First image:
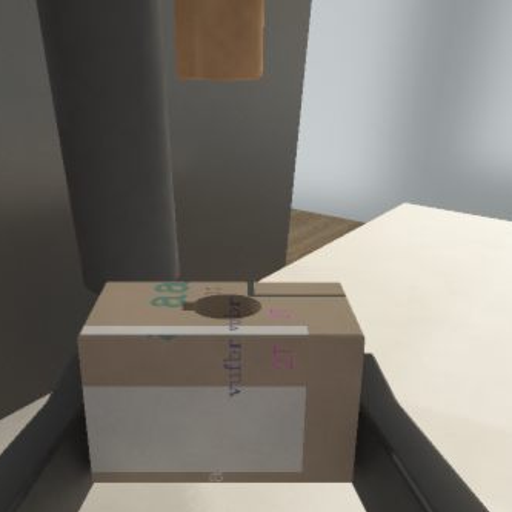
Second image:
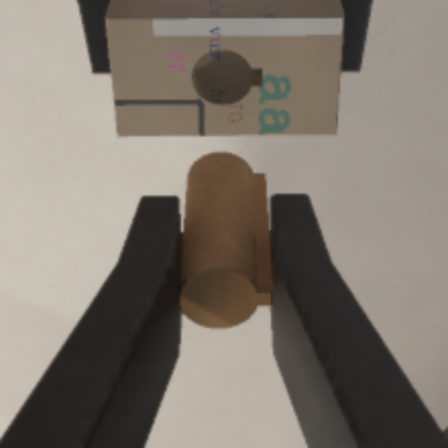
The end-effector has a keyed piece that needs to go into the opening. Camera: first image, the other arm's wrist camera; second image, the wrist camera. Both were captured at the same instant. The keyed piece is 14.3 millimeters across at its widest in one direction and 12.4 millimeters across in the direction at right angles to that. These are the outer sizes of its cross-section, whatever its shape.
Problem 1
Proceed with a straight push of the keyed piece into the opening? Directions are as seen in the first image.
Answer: Yes. It's lined up and straight, so slide it straight in.
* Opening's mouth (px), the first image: (226, 306)
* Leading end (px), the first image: (225, 78)
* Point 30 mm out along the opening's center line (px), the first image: (226, 146)
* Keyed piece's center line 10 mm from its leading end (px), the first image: (225, 12)
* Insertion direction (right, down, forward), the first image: [0.00, 0.91, 0.42]
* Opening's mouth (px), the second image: (222, 78)
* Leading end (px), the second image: (220, 179)
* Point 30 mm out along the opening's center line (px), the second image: (221, 148)
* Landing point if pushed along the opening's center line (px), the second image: (222, 78)
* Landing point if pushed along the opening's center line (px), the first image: (226, 306)

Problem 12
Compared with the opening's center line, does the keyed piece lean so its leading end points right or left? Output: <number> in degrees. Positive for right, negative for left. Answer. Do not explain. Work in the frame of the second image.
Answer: 0.0
